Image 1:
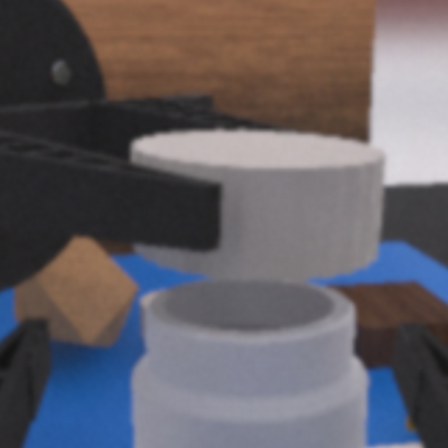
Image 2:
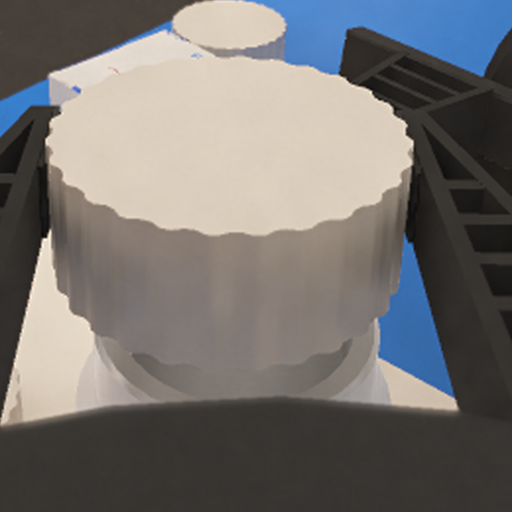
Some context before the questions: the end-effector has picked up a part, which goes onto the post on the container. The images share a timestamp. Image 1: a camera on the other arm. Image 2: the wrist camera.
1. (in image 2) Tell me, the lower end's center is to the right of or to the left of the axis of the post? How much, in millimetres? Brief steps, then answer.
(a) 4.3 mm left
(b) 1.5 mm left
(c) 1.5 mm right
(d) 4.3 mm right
Lower end at (226, 253), post at (236, 315)
Gap along the axis ≈ 9.5 mm
Pushed straight on, it lands at (223, 317)
Its miss has a component of 12.6 px to the left
Scale that way ≈ 8.27 px/mm
Offset = 12.6 / 8.27 = 1.5 mm
Answer: b
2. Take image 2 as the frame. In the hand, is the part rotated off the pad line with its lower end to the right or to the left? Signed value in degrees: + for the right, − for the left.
0
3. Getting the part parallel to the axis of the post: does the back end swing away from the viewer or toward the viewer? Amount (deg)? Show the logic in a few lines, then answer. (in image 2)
Lower end at (226, 253)
10 mm back along its center line: (228, 180)
If it were straight, that would be at (228, 182)
The difference has a component of 2.3 px away from the viewer
At about 5.0 px/mm, that's 2.3 / 5.0 = 0.5 mm
Its back end leans asin(0.5 / 10) = 3° that way, so its lower end points toward the viewer
Answer: toward, 3°
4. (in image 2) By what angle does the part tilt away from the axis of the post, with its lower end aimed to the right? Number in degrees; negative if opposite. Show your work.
Lower end at (226, 253)
10 mm back along its center line: (228, 180)
If it were straight, that would be at (228, 182)
The difference has a component of 0.9 px to the left
At about 8.88 px/mm, that's 0.9 / 8.88 = 0.1 mm
Its back end leans asin(0.1 / 10) = 1° that way, so its lower end points to the right
Answer: +1
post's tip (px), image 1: (249, 303)
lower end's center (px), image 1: (253, 245)
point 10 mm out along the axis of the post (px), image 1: (249, 244)
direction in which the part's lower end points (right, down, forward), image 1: [-0.03, 0.95, 0.30]
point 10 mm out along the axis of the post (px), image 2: (239, 249)
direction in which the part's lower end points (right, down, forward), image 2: [-0.01, 0.91, 0.42]
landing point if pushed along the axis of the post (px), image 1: (253, 300)
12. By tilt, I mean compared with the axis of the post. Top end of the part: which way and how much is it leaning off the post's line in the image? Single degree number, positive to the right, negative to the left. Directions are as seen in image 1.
2°
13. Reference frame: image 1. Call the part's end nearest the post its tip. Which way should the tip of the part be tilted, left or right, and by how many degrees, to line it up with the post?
Right, 2 degrees
